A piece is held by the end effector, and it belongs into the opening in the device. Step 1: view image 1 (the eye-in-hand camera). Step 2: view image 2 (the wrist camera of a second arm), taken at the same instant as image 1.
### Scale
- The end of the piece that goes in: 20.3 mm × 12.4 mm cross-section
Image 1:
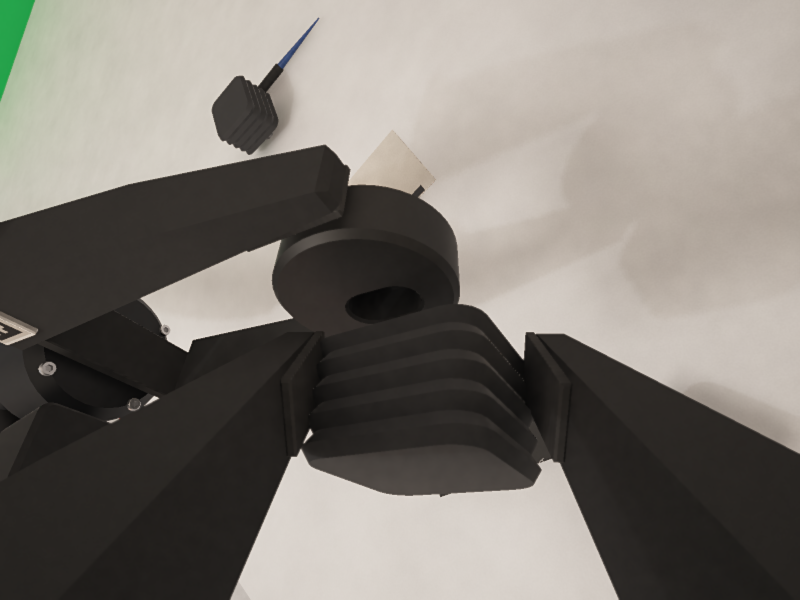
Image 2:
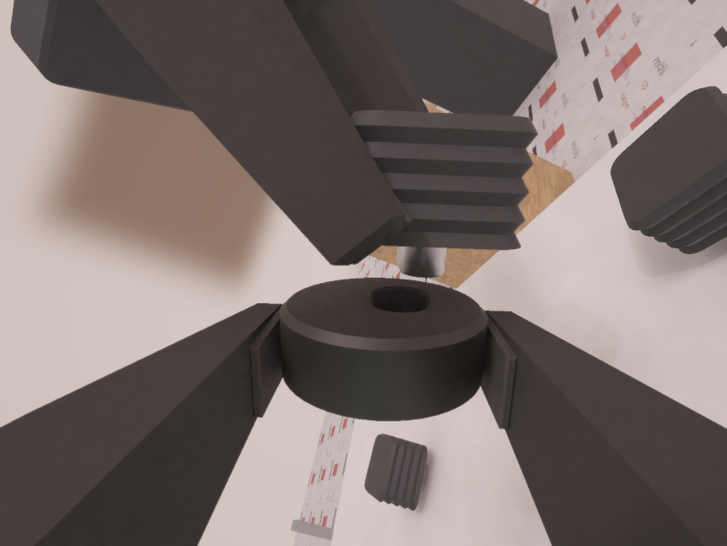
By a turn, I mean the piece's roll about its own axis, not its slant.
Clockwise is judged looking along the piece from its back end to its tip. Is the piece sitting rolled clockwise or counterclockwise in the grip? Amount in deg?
29 deg counterclockwise

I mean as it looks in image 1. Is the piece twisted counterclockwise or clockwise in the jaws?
counterclockwise

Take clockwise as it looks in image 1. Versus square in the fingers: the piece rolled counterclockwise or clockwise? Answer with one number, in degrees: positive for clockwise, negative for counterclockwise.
-29
